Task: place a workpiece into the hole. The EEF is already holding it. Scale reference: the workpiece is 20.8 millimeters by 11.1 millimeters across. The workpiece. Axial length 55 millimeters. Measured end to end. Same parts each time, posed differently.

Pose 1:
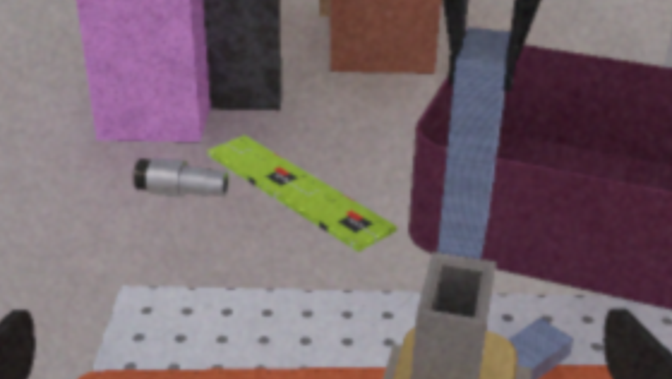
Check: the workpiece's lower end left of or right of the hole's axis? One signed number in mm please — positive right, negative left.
0.0
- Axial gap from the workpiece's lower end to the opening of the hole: 17.8 mm

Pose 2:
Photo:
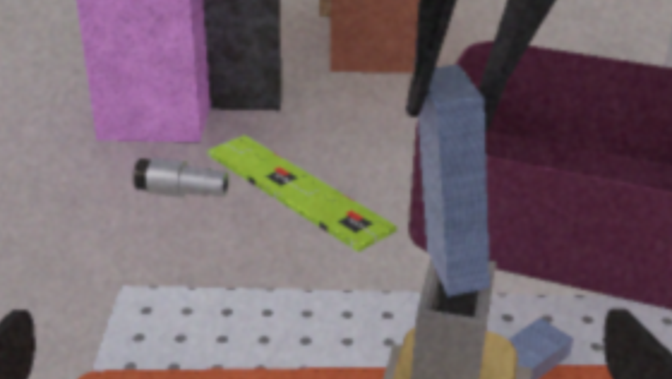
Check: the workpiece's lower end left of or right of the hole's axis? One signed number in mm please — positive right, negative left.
-0.5
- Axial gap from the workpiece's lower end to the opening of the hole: 10.3 mm

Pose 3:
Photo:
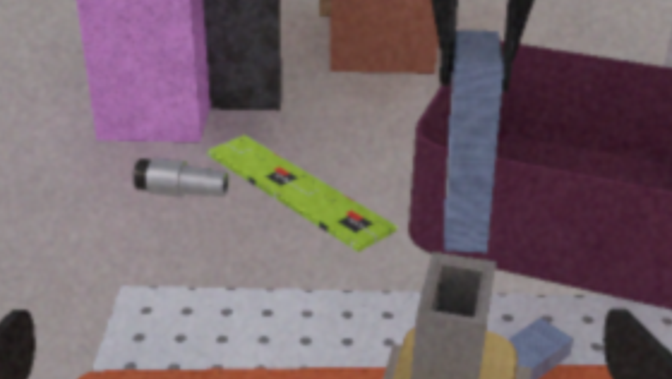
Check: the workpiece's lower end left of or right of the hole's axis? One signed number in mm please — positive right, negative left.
0.3
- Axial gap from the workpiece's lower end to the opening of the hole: 14.7 mm

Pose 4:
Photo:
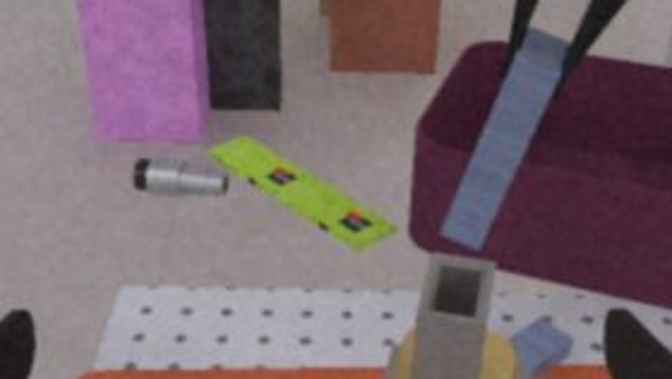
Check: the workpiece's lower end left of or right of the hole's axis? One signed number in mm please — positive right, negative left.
0.4
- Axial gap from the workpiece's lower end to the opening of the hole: 18.2 mm

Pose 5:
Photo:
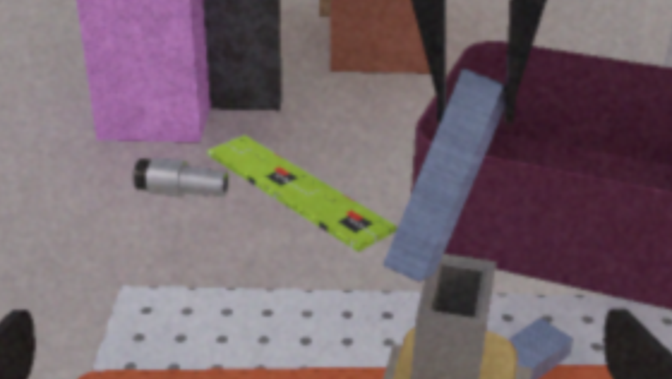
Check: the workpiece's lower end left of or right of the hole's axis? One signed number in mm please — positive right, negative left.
-13.8
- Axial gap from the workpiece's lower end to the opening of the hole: 8.6 mm

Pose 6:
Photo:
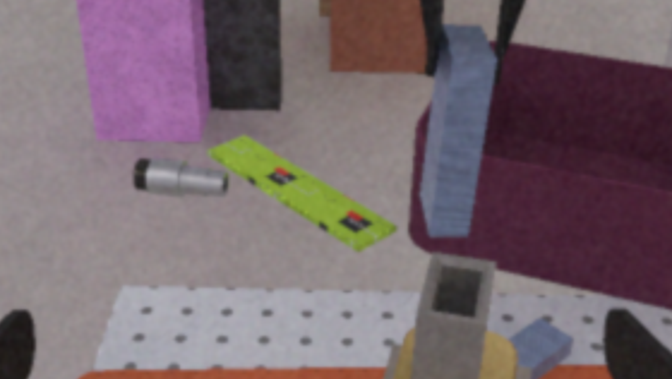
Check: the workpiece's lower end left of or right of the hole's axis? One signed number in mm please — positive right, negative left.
-6.2
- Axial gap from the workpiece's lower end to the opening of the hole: 11.3 mm

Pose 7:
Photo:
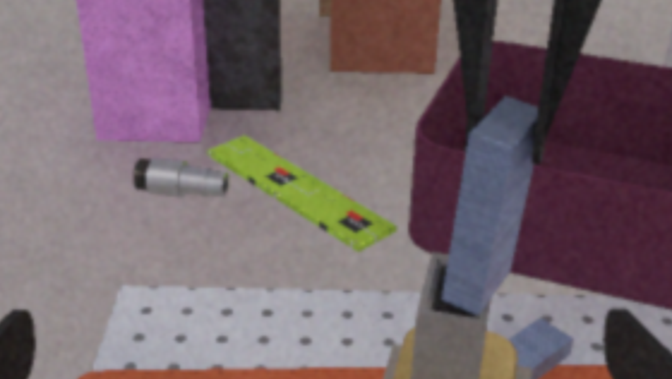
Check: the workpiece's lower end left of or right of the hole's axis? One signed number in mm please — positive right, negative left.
5.1
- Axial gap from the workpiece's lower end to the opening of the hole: 1.0 mm

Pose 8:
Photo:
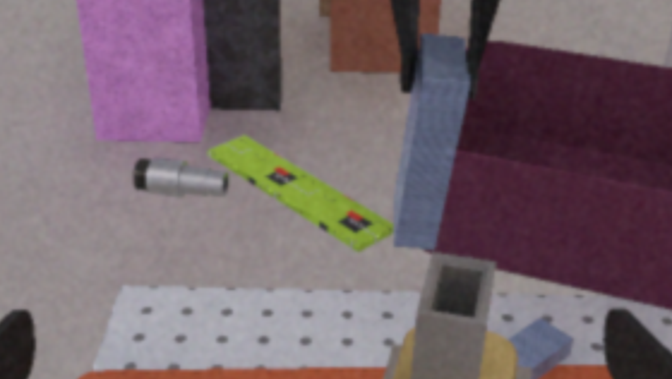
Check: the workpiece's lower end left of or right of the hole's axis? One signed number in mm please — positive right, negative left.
-14.1
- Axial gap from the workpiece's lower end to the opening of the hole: 14.5 mm
